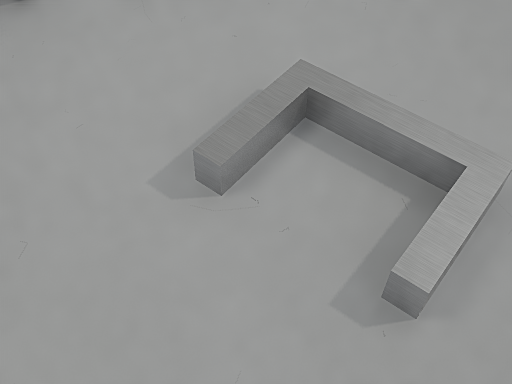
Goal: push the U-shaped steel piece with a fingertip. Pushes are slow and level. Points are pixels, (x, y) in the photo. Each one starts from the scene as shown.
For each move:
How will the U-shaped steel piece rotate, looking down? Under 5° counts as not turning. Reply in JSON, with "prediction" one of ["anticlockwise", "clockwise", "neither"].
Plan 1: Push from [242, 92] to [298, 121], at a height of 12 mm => {"prediction": "neither"}
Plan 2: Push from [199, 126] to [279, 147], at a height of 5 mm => {"prediction": "neither"}
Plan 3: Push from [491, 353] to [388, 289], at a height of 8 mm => {"prediction": "clockwise"}
